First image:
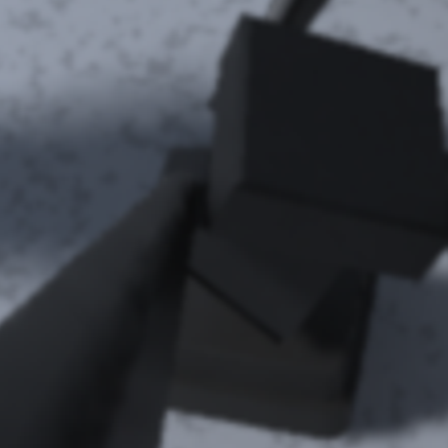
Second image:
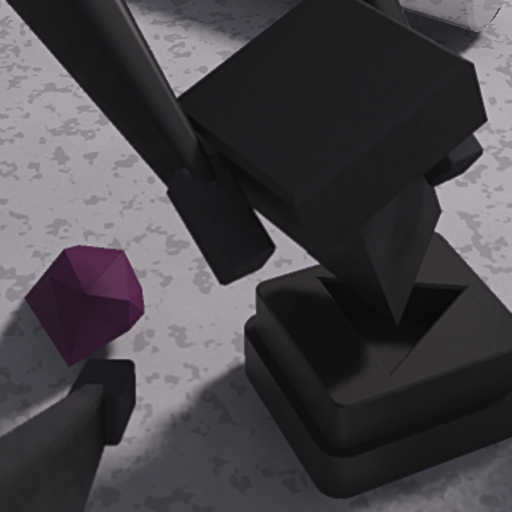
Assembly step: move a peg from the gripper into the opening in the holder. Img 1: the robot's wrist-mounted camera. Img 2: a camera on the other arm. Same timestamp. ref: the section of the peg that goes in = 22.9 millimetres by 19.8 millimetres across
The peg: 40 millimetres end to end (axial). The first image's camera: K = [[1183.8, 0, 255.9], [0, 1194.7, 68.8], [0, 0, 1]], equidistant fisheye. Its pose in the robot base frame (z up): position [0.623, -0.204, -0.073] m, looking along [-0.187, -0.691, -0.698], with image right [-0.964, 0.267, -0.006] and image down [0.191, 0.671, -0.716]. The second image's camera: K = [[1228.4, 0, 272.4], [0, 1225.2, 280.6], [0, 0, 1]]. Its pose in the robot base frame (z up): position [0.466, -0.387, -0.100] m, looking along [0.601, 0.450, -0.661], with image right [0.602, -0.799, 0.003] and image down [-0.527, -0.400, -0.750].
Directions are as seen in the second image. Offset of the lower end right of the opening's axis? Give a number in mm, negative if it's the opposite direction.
-2.2

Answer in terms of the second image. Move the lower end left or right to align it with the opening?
right

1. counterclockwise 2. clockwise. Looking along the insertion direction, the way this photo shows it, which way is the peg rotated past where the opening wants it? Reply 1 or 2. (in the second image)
1

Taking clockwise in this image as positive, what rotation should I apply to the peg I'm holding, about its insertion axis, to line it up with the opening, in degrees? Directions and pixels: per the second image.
+11°

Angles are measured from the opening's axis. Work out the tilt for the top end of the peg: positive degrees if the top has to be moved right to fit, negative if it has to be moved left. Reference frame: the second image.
+16°

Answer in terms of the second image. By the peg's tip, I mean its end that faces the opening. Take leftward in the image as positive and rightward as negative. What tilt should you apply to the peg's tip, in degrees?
16°

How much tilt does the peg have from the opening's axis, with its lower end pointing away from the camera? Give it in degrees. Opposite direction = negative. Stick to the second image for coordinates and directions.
+12

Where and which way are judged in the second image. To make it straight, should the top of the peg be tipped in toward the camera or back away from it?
It should be tipped 12 degrees back away from the camera.

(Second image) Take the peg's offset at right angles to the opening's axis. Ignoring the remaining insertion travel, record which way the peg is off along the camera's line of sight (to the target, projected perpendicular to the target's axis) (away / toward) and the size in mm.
Away, 3.4 mm

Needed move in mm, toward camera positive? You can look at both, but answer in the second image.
3.4 mm
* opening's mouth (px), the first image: (255, 276)
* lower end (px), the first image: (249, 270)
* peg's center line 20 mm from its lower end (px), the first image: (294, 201)
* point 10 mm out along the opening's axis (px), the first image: (254, 240)
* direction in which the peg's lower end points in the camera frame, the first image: [-0.33, 0.63, 0.70]
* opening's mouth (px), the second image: (391, 311)
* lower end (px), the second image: (381, 262)
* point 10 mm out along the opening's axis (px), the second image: (395, 263)
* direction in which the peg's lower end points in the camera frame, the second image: [0.30, 0.60, 0.74]
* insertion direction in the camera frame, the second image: [0.00, 0.75, 0.66]
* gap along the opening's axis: 7.2 mm
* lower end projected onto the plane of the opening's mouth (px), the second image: (378, 295)
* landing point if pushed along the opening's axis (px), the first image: (250, 296)

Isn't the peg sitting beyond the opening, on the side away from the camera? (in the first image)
No

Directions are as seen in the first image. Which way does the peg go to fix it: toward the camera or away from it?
Away from the camera, 4.0 mm.
